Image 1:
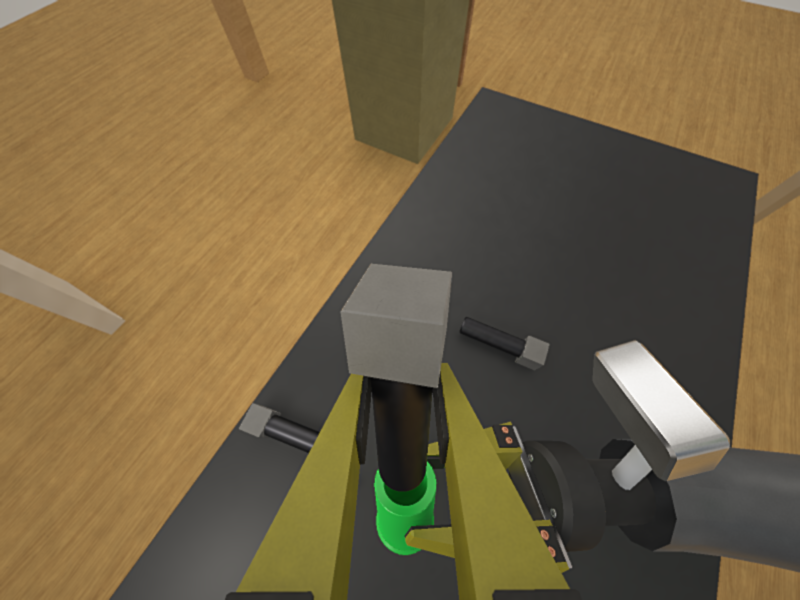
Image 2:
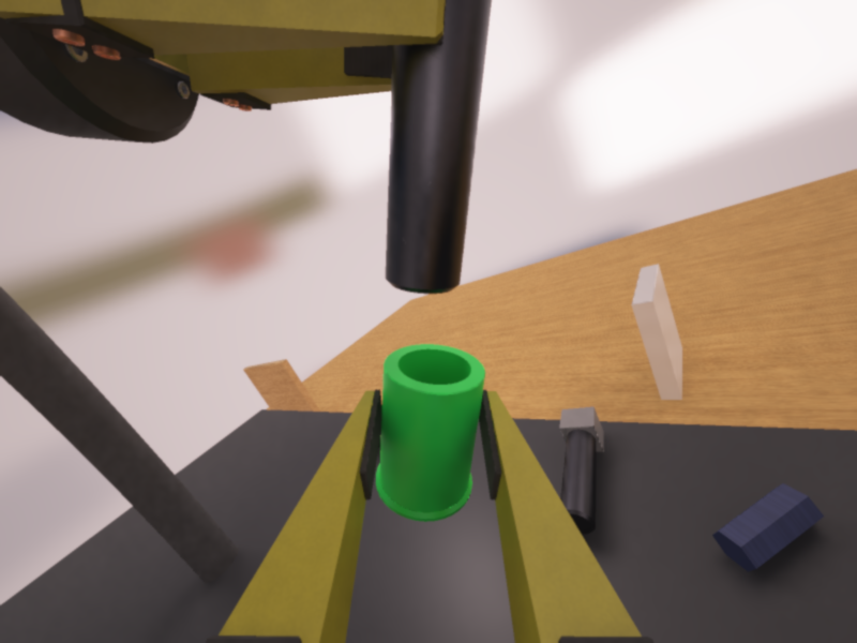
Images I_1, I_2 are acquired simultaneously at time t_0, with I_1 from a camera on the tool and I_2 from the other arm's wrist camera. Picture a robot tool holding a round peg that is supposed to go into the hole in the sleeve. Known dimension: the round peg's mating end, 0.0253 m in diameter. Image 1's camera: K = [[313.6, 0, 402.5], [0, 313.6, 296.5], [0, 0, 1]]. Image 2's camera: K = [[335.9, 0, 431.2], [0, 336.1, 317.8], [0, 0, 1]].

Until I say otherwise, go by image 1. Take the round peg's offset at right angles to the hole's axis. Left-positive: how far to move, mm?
-1.6 mm
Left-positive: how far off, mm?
1.6 mm
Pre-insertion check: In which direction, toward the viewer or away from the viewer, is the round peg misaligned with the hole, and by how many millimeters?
Toward the viewer, 6.9 mm
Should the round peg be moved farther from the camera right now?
Yes
